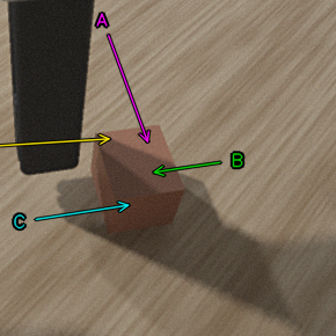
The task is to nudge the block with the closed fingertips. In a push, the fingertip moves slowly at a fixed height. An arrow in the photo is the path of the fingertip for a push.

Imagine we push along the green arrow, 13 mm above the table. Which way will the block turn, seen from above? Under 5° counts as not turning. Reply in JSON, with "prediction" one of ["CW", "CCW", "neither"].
{"prediction": "neither"}
